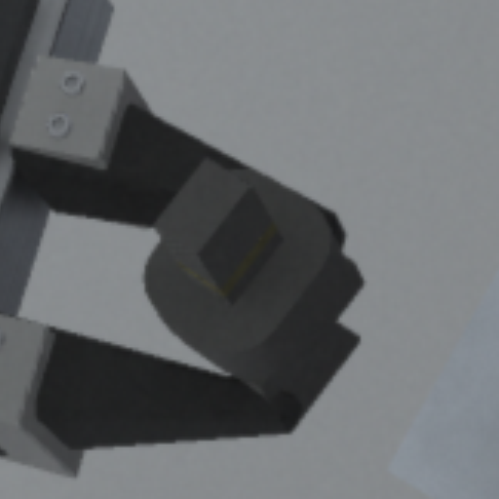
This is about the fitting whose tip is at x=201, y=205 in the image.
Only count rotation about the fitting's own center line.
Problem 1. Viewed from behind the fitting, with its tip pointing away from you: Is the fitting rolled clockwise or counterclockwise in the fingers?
counterclockwise

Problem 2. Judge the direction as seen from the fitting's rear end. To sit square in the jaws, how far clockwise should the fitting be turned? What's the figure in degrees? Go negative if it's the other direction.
22
